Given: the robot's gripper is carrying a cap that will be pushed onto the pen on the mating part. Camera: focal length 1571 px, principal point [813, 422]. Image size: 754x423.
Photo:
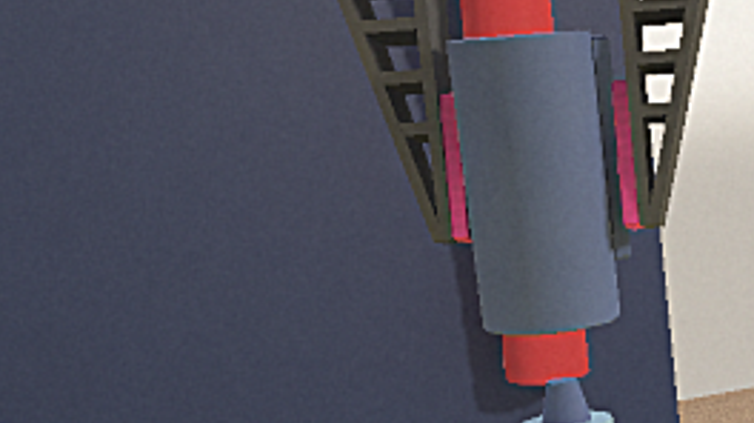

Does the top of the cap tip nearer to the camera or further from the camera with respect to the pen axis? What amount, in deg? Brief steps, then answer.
If it were straight, the cap would be seen about 82° from end-on
It's seen about 79° from end-on
Its top leans 82 - 79 = 3° nearer to the camera, so its leading end points further from the camera
Answer: 3° nearer
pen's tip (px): [561, 380]
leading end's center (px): [552, 321]
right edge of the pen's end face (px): [577, 378]
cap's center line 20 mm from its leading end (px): [537, 192]
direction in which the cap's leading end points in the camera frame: [0.07, 0.96, 0.27]
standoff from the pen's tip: 9.9 mm
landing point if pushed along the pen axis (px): [559, 383]
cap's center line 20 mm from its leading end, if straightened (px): [537, 191]
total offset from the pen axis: 2.1 mm
